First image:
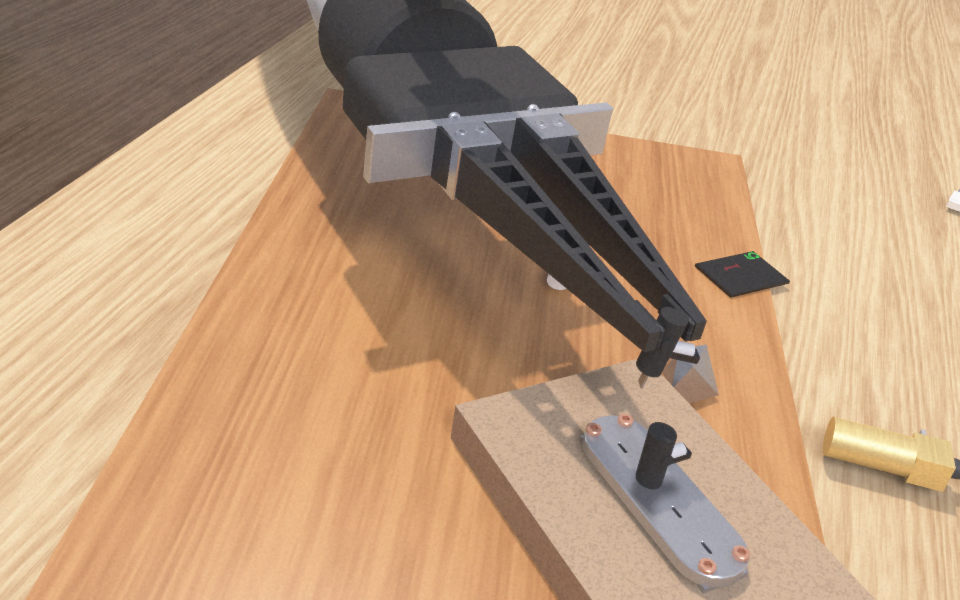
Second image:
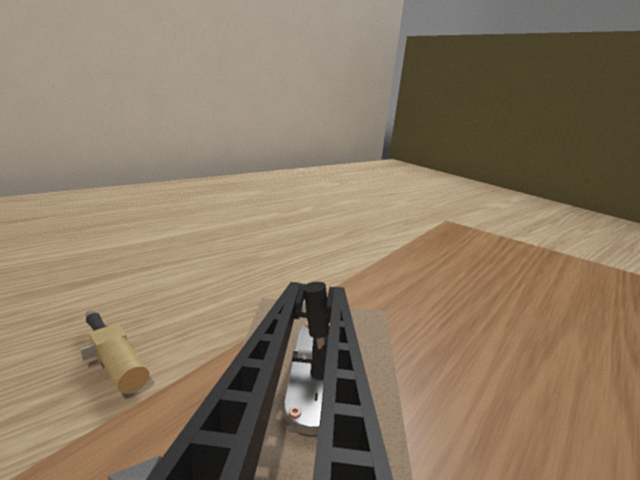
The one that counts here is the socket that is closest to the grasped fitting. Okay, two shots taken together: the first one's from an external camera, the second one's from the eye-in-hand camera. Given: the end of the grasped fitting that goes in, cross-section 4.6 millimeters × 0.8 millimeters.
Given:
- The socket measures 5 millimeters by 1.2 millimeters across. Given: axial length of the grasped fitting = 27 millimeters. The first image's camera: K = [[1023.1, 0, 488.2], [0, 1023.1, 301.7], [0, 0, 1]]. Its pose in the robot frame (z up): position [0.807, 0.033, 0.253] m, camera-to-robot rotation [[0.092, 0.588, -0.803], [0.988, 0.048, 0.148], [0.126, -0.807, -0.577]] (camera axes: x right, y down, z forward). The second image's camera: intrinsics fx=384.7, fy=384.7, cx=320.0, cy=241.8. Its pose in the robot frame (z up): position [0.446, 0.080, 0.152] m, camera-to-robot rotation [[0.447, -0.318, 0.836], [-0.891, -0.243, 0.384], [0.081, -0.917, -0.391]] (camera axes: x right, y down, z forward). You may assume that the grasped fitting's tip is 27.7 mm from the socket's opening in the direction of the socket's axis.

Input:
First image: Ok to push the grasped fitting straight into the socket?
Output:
Not yet. Swing the grasped fitting's top 9 degrees left and 5 degrees toward the camera, pivoting on its tip. Roll it 24 degrees counterclockwise, as seen from its top. Then push it straight in.

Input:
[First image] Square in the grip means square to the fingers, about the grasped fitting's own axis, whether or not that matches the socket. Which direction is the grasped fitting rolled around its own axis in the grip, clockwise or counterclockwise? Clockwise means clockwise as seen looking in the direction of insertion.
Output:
clockwise
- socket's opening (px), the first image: x=622, y=447
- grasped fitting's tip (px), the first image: x=640, y=384
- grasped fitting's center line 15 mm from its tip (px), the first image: x=658, y=348
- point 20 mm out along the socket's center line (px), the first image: x=635, y=402
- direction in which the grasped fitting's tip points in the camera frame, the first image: [-0.30, 0.80, 0.52]
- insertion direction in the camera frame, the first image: [-0.13, 0.81, 0.58]
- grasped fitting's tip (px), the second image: x=321, y=346
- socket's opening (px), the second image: x=316, y=396
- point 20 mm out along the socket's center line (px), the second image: x=320, y=360
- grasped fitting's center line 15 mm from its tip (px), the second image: x=317, y=314
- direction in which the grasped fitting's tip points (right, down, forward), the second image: [0.09, 0.94, 0.33]
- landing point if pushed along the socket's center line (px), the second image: x=315, y=397
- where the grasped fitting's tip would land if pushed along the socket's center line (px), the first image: x=622, y=447
